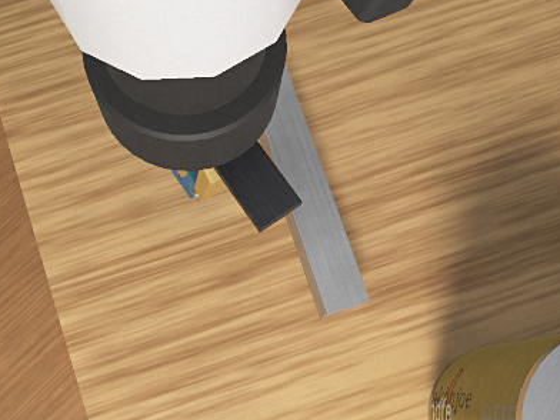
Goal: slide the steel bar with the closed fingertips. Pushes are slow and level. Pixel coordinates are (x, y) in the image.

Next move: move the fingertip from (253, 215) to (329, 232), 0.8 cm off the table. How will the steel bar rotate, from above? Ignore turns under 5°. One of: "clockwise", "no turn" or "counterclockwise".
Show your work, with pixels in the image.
In the image, it goes mostly right.
The center of mass is at (303, 192).
The push's line passes below the center of mass.
Pushing right, below the center of mass, turns it counterclockwise.
Answer: counterclockwise
